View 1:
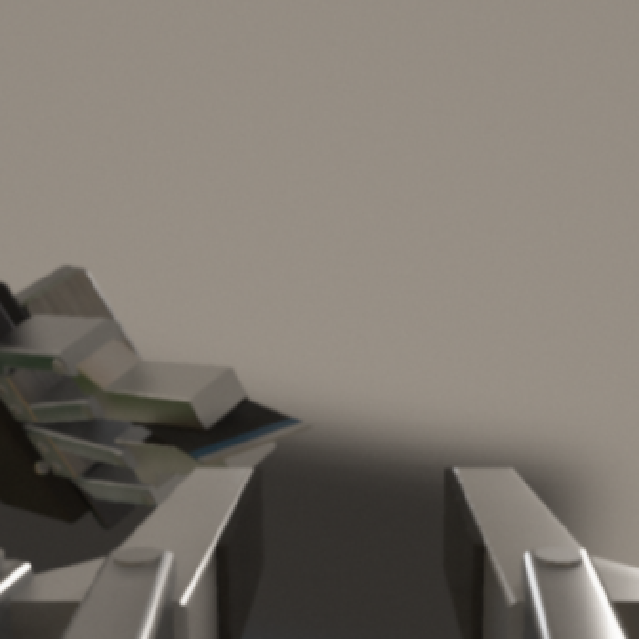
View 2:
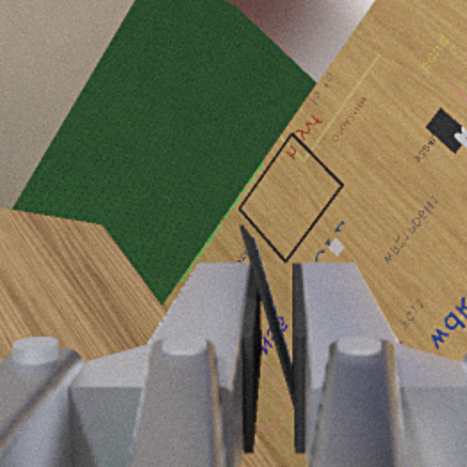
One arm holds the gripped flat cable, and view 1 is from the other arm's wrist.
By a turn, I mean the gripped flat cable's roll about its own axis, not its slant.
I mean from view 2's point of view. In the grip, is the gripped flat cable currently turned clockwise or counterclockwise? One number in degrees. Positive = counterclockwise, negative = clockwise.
16.7
